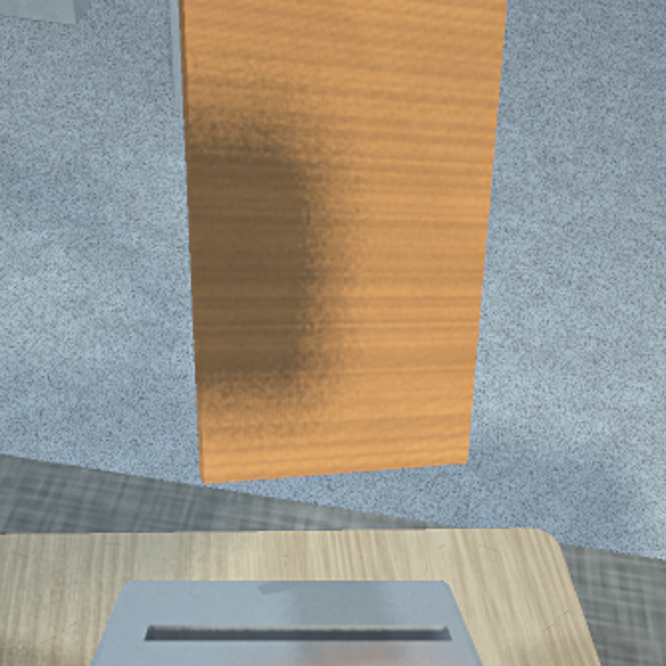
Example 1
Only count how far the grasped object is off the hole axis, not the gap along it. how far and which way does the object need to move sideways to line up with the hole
6.1 mm left

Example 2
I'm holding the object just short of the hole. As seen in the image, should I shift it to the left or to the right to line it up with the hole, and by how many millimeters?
To the left, 6.1 mm

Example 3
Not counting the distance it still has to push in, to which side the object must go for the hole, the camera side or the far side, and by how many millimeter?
To the camera side, 18.5 mm.

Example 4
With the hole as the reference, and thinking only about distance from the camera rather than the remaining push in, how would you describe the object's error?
Further from the camera than the target

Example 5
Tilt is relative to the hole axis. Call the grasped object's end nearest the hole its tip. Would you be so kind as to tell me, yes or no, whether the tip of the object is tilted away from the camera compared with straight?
No

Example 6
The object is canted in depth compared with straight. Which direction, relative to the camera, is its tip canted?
Toward the camera

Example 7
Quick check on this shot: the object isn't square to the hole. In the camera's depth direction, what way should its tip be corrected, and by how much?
Away from the camera, 6°
